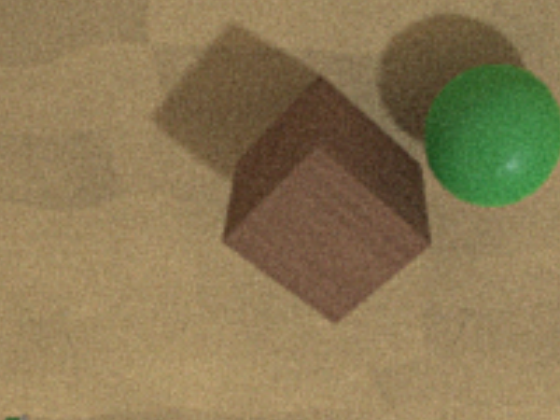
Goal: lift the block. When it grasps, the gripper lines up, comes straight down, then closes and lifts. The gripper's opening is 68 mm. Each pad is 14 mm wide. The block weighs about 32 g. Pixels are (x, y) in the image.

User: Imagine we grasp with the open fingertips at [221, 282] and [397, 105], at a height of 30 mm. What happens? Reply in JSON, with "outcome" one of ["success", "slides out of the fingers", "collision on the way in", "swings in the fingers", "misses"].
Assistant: {"outcome": "success"}
